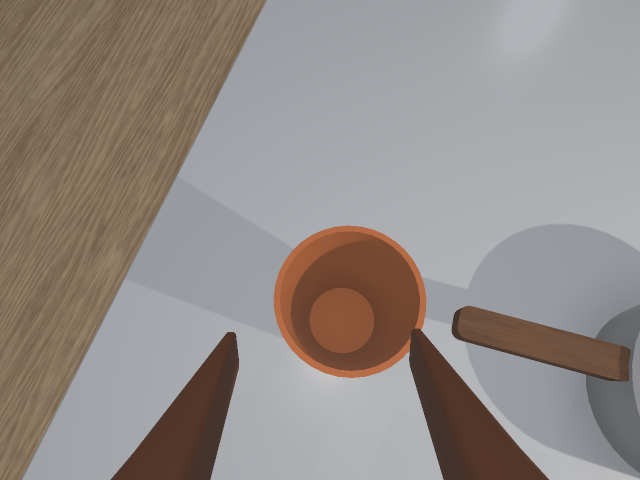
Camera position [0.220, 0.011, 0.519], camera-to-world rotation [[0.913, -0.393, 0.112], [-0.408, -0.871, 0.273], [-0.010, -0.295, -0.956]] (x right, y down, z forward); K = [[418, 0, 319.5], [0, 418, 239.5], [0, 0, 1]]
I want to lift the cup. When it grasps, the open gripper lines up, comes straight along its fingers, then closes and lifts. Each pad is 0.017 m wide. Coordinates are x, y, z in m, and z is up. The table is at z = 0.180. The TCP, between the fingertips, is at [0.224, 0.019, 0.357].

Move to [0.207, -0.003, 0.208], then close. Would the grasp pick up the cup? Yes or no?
No

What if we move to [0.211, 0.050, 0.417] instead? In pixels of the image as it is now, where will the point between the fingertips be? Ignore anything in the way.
[227, 240]

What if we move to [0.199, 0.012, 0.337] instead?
[275, 389]

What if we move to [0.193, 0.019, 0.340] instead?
[254, 380]

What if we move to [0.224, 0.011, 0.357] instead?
[332, 366]

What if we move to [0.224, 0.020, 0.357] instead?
[322, 343]

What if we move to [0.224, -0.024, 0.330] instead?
[366, 448]

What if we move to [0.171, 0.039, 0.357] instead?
[173, 356]
